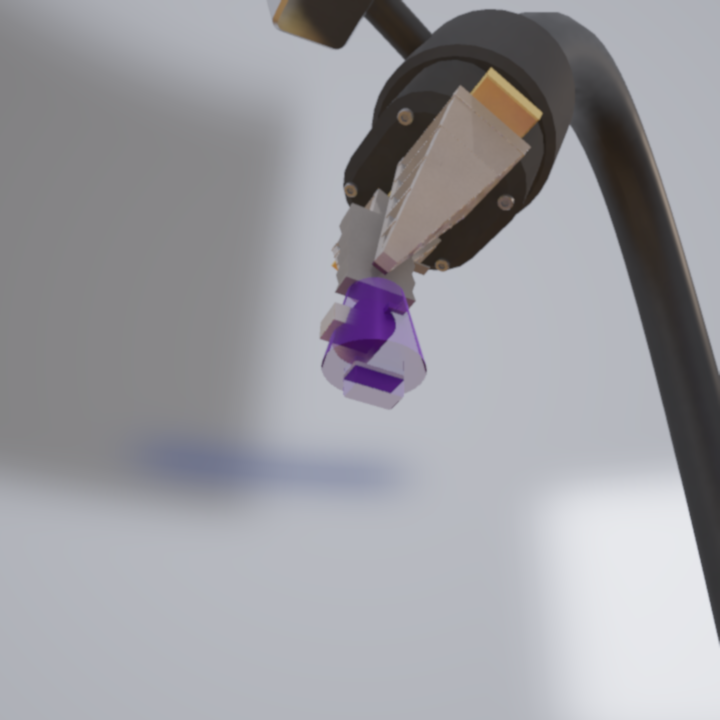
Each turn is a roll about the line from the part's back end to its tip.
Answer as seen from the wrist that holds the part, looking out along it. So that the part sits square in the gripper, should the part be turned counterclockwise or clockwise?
counterclockwise
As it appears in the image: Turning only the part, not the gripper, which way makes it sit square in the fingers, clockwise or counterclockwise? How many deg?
clockwise, 4.6°
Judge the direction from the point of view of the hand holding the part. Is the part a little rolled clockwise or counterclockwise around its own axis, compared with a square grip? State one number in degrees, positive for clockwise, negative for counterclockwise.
4.6
